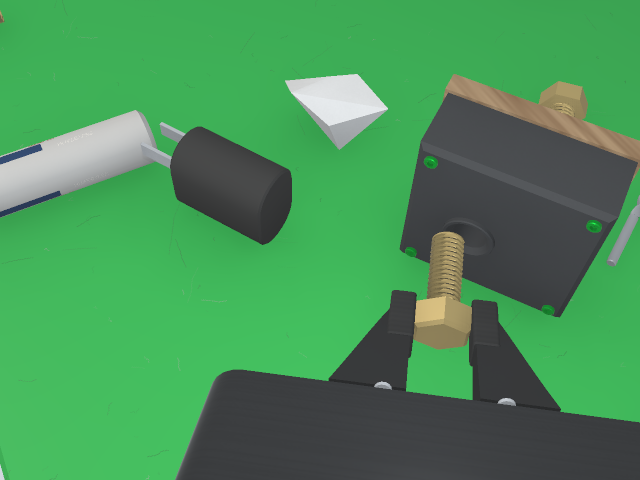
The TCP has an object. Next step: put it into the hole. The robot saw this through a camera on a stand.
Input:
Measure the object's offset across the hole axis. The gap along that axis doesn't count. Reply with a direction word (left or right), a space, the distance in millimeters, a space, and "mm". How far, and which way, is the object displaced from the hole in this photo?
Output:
left 6.1 mm

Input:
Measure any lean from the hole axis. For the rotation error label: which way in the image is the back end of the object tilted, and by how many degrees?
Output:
Right, 17.8°
